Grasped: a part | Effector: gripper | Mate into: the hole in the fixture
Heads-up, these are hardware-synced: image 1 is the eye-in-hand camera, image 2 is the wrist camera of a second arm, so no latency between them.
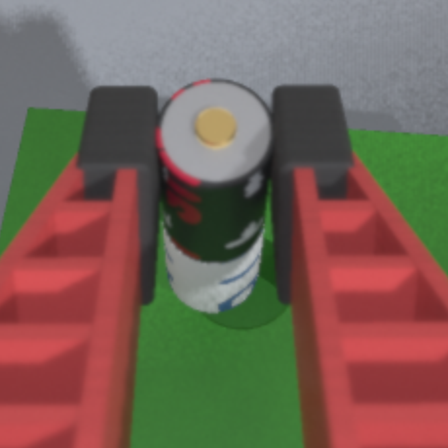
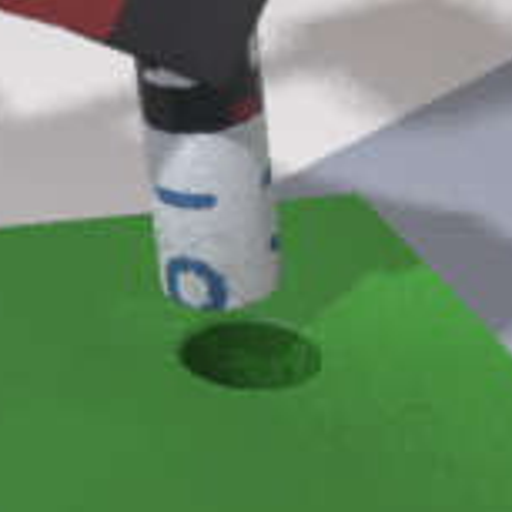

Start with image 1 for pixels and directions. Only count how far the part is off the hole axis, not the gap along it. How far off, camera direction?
2.2 mm too close to the camera.
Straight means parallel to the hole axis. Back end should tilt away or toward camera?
away
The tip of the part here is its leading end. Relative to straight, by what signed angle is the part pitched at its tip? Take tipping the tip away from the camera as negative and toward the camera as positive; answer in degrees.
-8°
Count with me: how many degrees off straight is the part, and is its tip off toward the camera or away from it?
8 degrees, away from the camera.
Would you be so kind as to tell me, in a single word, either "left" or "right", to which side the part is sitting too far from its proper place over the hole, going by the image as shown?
left
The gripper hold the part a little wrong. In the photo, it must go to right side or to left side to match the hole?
Right side
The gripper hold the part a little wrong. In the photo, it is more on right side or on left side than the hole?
Left side
